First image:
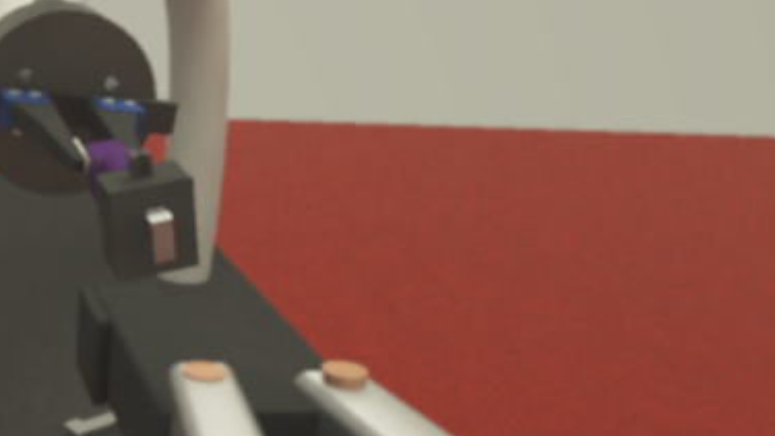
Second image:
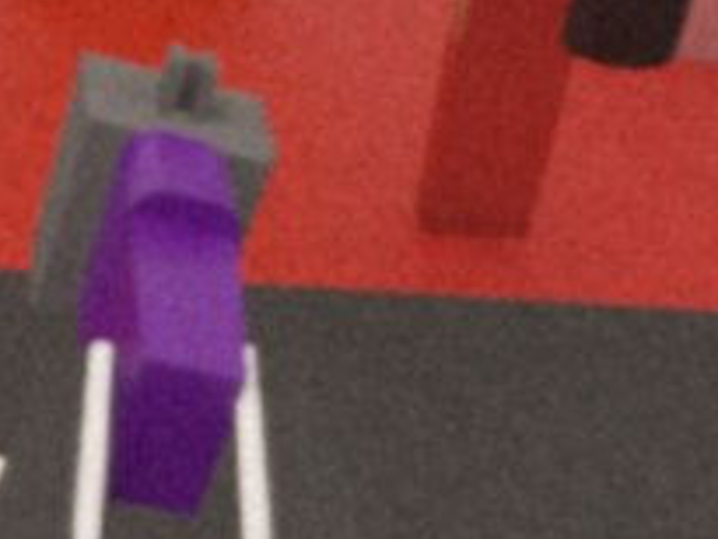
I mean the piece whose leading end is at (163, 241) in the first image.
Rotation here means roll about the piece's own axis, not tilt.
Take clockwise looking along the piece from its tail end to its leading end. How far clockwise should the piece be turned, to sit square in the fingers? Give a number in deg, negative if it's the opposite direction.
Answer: -16.4

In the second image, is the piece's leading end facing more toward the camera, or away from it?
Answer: Away

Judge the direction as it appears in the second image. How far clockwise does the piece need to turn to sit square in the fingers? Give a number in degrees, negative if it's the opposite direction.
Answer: -16.4

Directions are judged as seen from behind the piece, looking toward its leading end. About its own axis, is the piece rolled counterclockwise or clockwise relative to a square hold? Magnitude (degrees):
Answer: 16.4° clockwise

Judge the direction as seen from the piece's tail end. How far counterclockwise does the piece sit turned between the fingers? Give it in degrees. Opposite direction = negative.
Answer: -16.4
